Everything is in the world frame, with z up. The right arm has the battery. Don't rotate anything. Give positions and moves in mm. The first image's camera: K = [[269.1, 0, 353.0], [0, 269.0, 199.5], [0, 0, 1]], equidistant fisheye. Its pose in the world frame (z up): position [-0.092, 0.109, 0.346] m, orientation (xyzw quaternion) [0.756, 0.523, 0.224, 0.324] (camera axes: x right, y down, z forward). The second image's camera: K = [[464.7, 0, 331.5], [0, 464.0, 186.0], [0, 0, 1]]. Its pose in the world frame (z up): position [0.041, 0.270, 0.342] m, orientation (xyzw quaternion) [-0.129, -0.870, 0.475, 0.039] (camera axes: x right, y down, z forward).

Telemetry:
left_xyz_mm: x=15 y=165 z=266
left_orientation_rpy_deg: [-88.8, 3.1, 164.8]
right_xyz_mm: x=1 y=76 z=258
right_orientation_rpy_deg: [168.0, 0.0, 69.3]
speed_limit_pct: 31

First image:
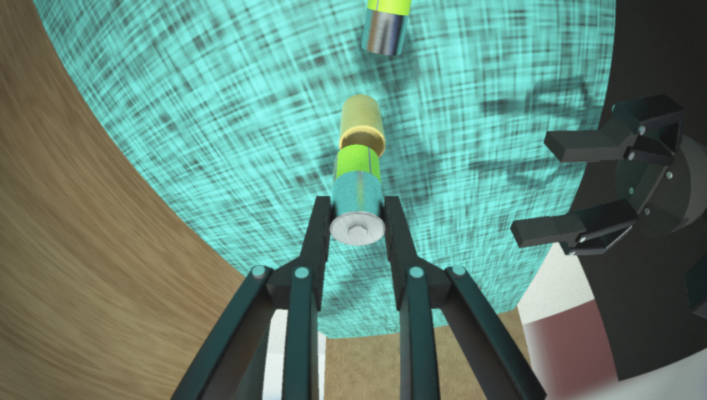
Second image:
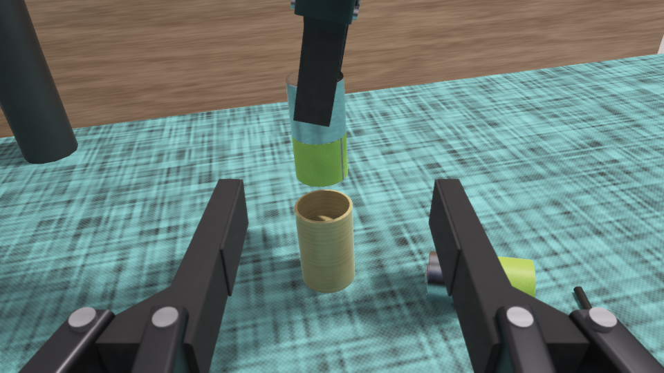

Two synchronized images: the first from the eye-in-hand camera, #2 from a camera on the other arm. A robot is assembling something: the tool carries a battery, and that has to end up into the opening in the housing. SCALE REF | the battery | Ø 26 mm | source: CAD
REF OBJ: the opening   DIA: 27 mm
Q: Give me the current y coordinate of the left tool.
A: 165 mm
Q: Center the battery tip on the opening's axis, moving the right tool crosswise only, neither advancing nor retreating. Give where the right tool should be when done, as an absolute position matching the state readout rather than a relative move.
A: x=2 y=80 z=258
